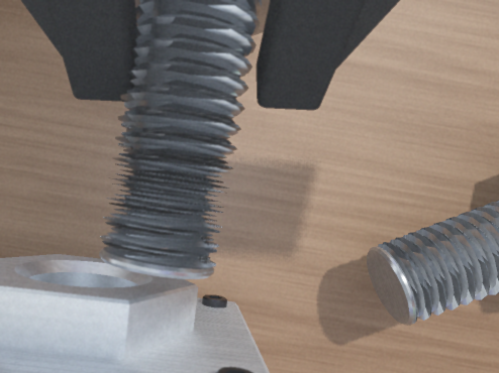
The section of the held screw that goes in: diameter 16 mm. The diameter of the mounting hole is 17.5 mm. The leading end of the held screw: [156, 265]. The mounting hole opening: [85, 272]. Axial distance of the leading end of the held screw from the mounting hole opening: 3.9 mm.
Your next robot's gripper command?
Swing the held screw's tail end 3 deg left, pivoting on its tip. Move the held screw 10.0 mm left and 11.6 mm away from the camera. Then guide it straight in.
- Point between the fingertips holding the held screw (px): [197, 82]
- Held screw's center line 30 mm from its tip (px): [194, 34]
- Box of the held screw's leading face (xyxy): [102, 254, 209, 279]
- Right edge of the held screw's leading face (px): [209, 273]
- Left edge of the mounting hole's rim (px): [28, 267]
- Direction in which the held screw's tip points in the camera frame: [-0.16, 0.98, 0.10]
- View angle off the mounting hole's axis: 79 deg
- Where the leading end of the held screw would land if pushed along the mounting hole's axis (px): [153, 294]
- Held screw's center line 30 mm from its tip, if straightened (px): [181, 32]
